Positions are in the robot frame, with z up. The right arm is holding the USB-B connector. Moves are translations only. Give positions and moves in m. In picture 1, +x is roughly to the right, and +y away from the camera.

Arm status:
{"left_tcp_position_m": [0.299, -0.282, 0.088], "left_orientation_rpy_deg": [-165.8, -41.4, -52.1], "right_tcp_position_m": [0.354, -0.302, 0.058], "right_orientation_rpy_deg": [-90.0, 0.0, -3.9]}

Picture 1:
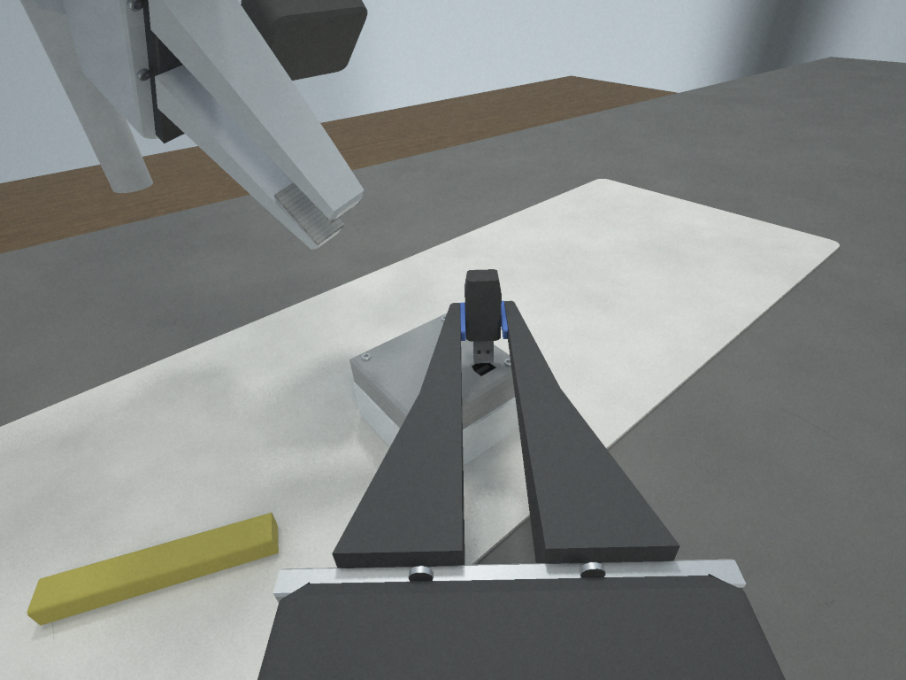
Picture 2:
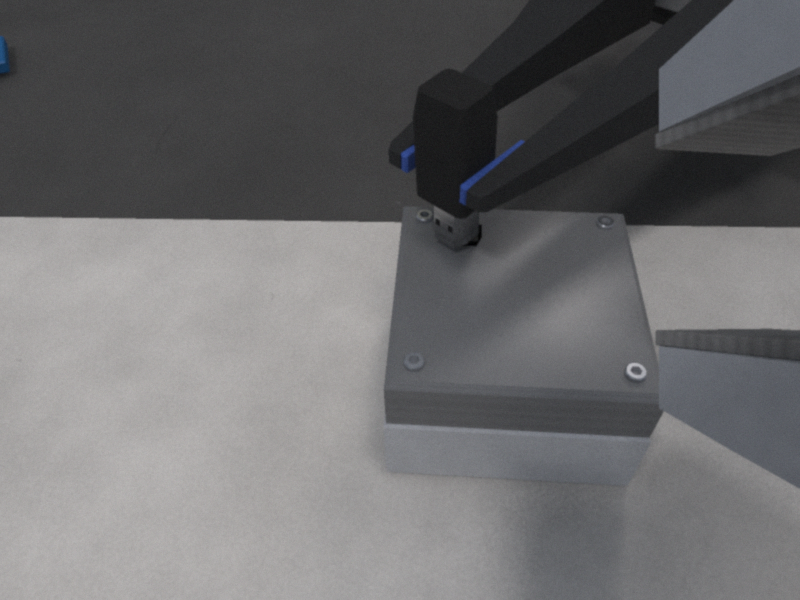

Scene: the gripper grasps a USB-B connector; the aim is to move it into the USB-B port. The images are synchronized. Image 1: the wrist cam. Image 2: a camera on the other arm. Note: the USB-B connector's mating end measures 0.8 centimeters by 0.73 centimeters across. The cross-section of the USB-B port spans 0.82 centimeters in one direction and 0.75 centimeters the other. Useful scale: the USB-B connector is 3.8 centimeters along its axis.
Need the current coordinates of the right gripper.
[0.354, -0.302, 0.058]
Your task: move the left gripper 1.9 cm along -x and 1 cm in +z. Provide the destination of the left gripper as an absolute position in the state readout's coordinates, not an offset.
[0.280, -0.282, 0.098]
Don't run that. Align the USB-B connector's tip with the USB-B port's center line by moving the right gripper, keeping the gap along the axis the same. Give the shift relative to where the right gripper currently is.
[-0.001, -0.003, 0.000]
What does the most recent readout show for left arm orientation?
[-165.8, -41.4, -52.1]
